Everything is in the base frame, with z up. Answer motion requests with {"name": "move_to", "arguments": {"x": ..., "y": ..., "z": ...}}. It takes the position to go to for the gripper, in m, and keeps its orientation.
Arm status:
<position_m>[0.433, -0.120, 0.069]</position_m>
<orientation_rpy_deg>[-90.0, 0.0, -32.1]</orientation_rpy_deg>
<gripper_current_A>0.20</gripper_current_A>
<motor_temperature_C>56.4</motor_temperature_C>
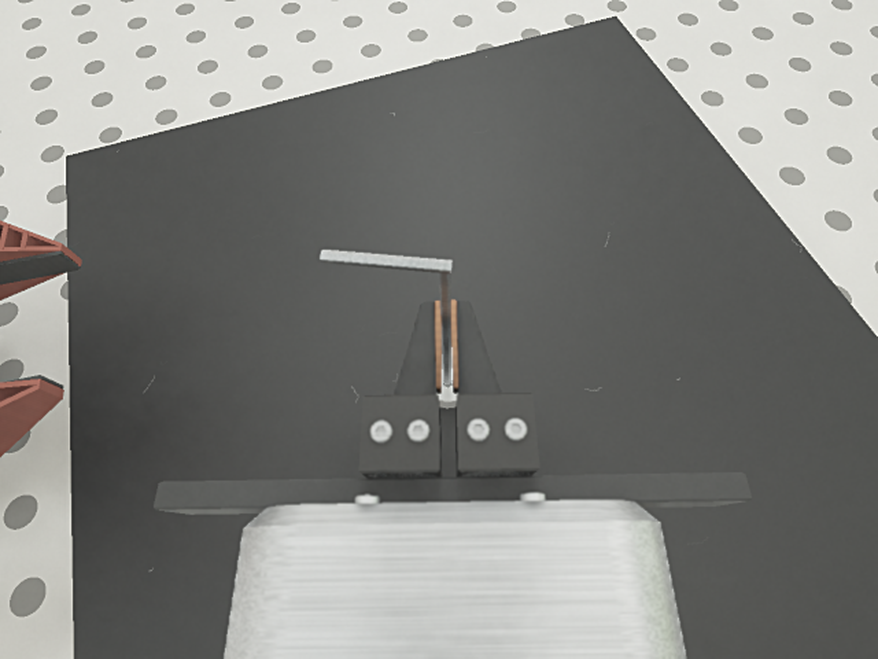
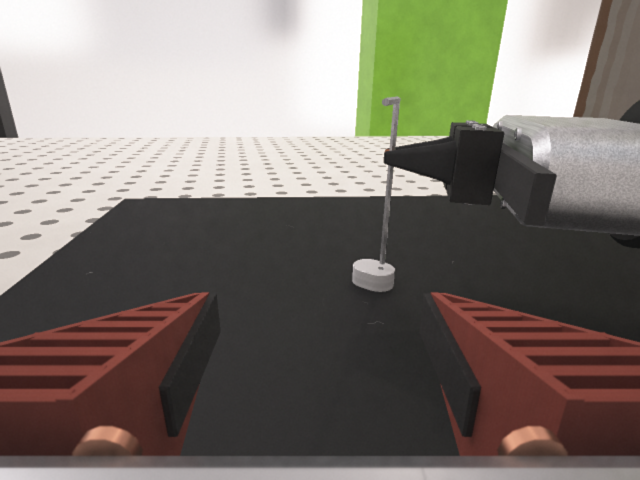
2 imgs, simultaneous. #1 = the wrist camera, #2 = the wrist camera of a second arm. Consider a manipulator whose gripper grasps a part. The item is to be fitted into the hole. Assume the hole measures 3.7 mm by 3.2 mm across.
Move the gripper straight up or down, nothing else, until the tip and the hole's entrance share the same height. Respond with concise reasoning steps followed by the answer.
Now at [0.433, -0.120, 0.069]
Move by [0.000, 0.000, -0.003]
x: 0.433 + 0.000 = 0.433
y: -0.120 + 0.000 = -0.120
z: 0.069 - 0.003 = 0.066
=> {"name": "move_to", "arguments": {"x": 0.433, "y": -0.120, "z": 0.066}}
